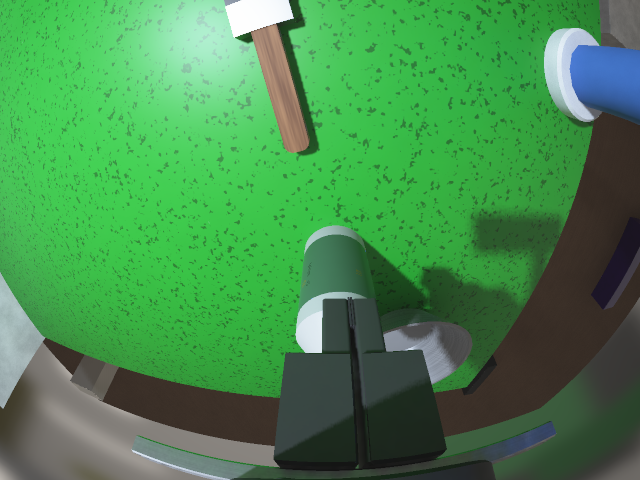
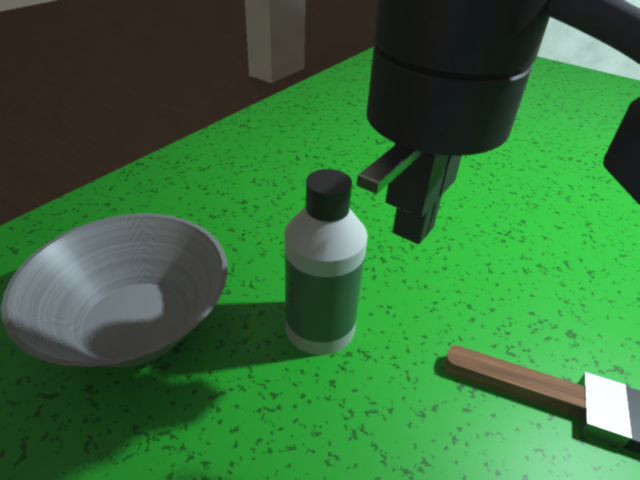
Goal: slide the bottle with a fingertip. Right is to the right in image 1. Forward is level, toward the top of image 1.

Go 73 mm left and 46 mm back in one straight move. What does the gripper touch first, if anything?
Nothing
